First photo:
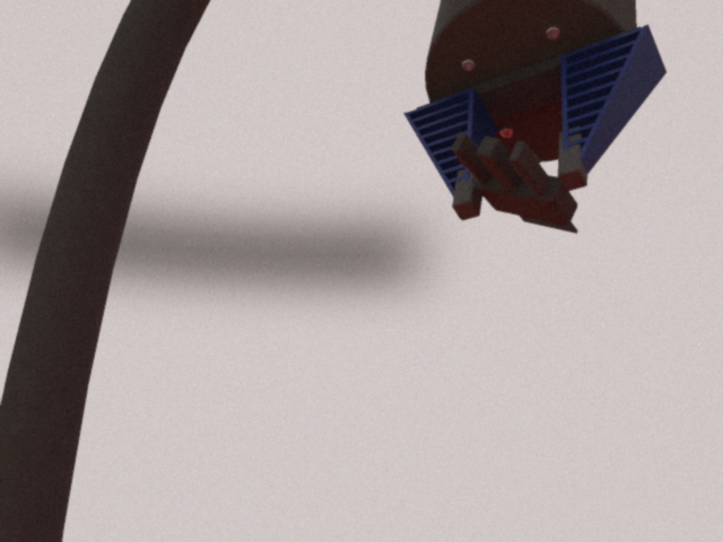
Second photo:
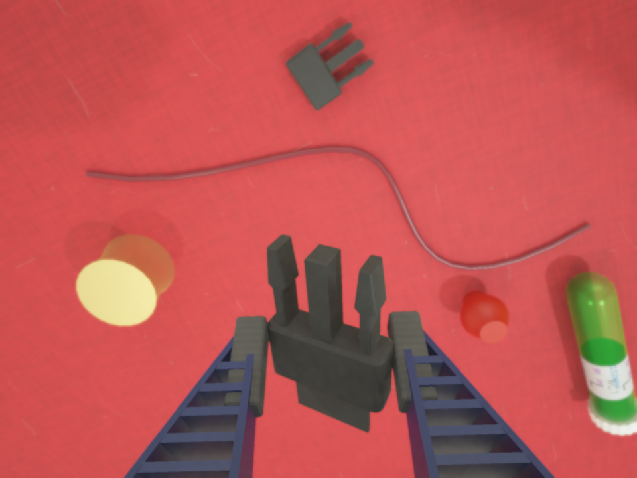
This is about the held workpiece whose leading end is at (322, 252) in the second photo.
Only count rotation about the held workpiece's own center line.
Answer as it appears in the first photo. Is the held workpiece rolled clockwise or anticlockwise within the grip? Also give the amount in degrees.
Clockwise, 28.0°
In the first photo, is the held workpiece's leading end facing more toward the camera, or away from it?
Toward
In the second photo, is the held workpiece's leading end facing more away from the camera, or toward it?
Toward
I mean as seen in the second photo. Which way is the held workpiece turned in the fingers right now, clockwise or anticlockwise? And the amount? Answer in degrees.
Clockwise, 28.0°
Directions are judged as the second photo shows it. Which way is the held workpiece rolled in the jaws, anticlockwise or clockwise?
Clockwise
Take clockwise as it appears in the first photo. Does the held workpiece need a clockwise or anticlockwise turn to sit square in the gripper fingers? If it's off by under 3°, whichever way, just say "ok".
Anticlockwise
